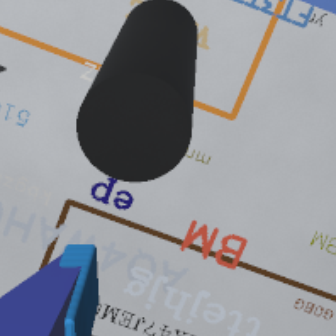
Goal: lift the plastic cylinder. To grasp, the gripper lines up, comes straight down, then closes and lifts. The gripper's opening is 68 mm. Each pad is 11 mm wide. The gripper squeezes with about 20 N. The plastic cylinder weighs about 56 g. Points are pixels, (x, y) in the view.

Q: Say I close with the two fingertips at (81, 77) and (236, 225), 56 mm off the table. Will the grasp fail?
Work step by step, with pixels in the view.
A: Way in: clear.
The fingers overlap it by 40 mm from their tips.
They meet a corner or a slope.
That's too steep for friction to hold.
Answer: Yes
